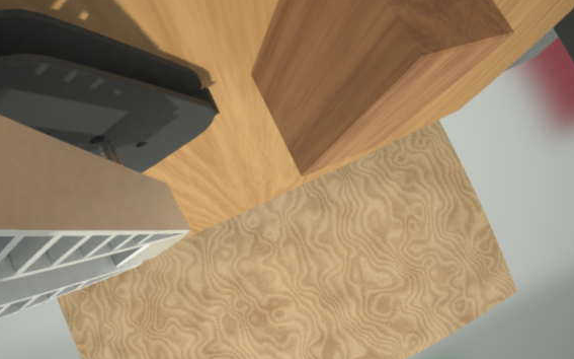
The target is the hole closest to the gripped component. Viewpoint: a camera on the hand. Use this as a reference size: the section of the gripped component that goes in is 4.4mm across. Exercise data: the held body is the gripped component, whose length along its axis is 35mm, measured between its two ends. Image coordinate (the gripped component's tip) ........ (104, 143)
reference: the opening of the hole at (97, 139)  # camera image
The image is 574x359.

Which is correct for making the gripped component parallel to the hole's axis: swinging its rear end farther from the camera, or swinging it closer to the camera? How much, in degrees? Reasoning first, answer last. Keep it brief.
Tip at (104, 143)
30 mm back along its center line: (147, 235)
If it were straight, that would be at (139, 239)
The difference has a component of 1.0 px closer to the camera
At about 0.6 px/mm, that's 1.0 / 0.6 = 1.7 mm
Its rear end leans asin(1.7 / 30) = 3° that way, so its tip points farther from the camera
Final answer: 3 degrees farther
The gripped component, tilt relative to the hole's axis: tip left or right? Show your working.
Tip at (104, 143)
30 mm back along its center line: (147, 235)
If it were straight, that would be at (139, 239)
The difference has a component of 8.1 px right
At about 3.64 px/mm, that's 8.1 / 3.64 = 2.2 mm
Its rear end leans asin(2.2 / 30) = 4° that way, so its tip points left
Final answer: Left
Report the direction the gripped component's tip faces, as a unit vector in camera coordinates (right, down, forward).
[-0.49, -0.85, 0.21]
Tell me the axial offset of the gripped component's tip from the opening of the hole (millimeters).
2.0
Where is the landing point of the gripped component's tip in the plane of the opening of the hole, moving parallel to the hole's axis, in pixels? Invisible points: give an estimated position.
(102, 137)
